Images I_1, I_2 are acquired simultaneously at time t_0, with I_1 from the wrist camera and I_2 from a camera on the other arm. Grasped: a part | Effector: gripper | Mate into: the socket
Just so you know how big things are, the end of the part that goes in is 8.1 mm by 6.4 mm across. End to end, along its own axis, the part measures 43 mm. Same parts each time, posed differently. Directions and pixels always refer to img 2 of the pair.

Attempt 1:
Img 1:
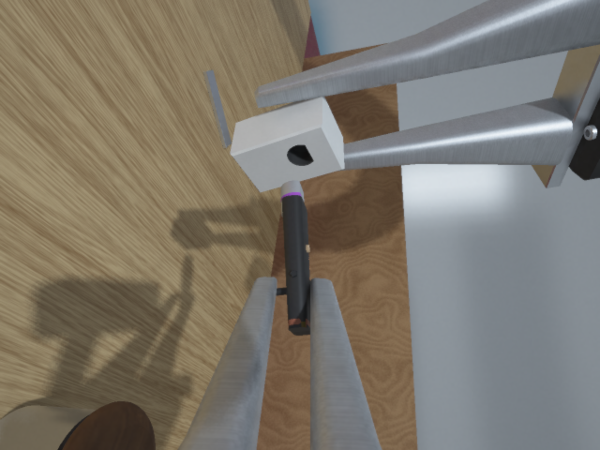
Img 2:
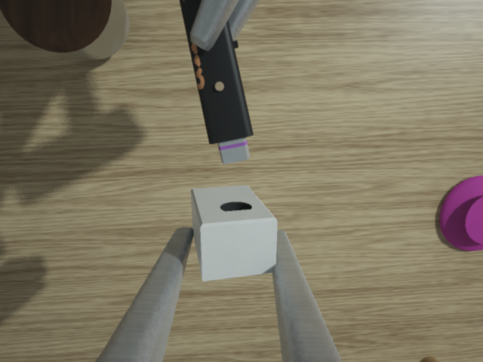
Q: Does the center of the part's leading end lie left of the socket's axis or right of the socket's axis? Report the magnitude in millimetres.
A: 0.0 mm
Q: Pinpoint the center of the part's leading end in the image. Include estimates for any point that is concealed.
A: x=235, y=160

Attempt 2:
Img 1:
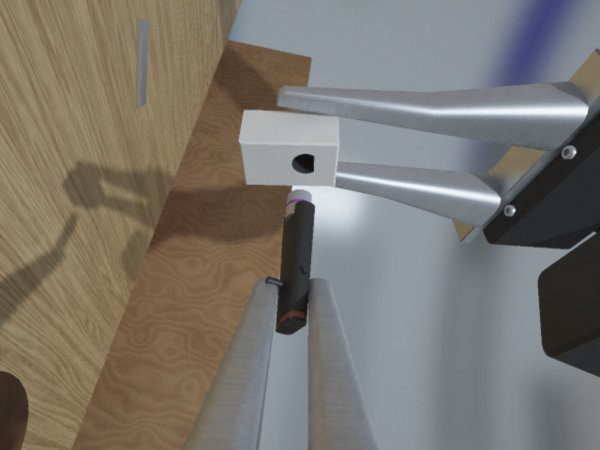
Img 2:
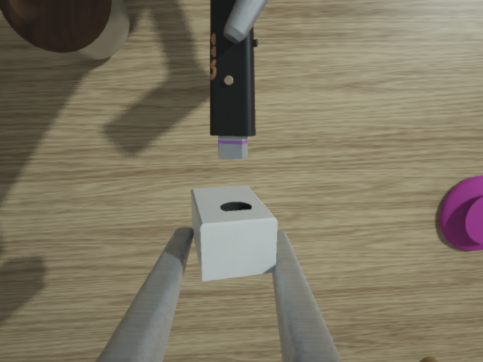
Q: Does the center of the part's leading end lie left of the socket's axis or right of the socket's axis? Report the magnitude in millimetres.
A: 0.8 mm left
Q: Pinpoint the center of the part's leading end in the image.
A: x=232, y=157

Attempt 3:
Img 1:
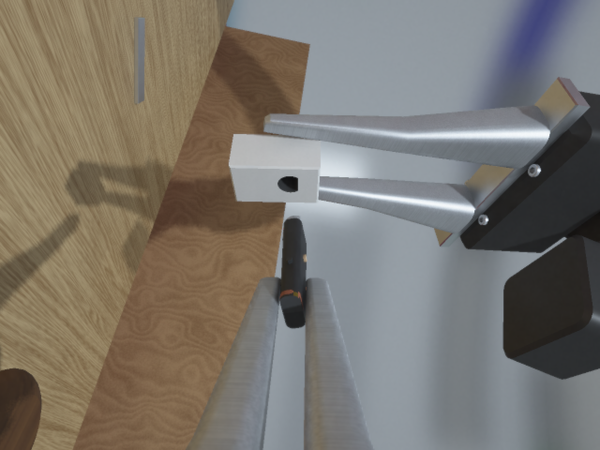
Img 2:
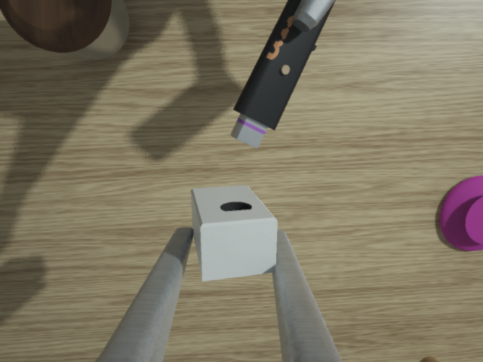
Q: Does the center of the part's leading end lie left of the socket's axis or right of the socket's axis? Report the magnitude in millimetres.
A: 2.1 mm right
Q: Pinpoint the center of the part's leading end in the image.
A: x=243, y=142
